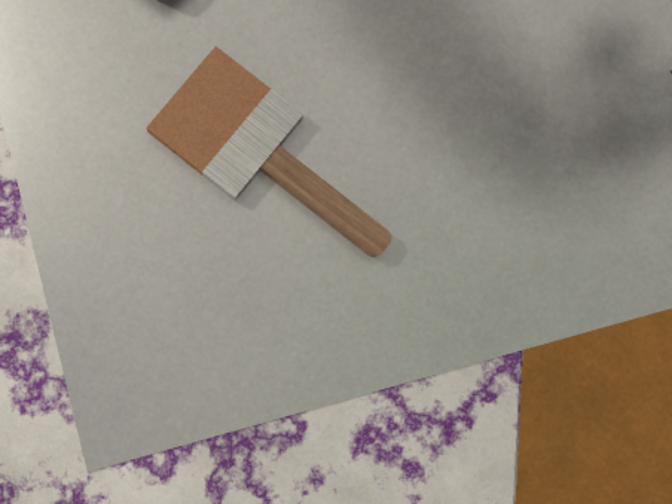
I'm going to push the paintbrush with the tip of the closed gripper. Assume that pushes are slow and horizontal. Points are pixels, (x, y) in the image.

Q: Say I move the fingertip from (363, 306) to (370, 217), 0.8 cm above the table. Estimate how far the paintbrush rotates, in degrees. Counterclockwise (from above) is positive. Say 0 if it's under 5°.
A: 16
